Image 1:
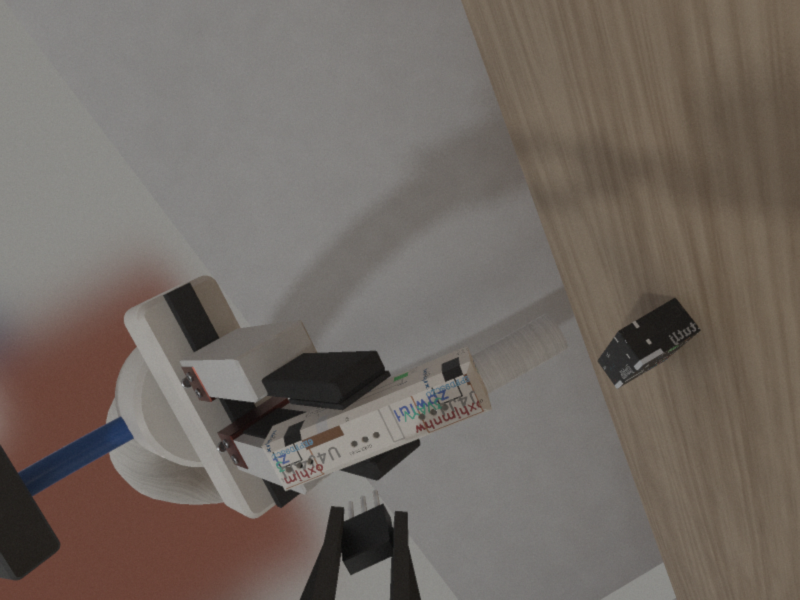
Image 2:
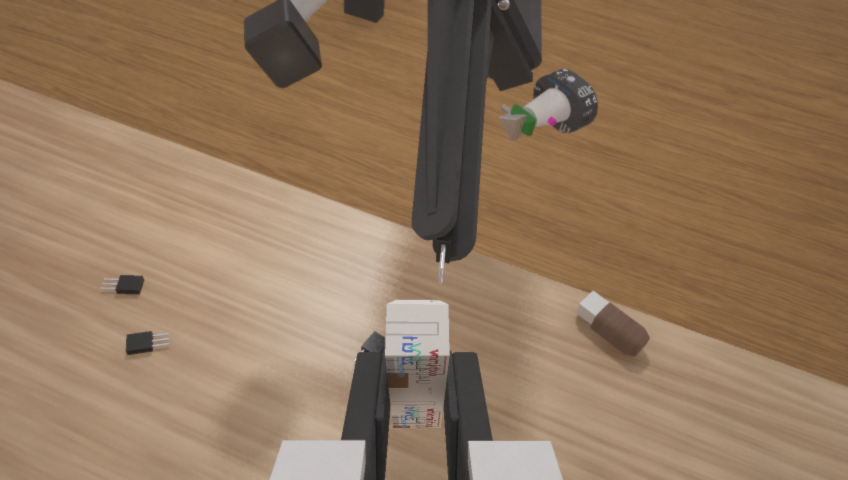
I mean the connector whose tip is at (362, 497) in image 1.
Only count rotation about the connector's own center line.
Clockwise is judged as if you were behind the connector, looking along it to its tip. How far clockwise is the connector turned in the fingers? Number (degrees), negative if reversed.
-28
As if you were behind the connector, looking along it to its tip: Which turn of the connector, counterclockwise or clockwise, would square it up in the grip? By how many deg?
Clockwise, 28 degrees
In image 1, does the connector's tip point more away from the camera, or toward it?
Away
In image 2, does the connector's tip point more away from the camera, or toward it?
Toward
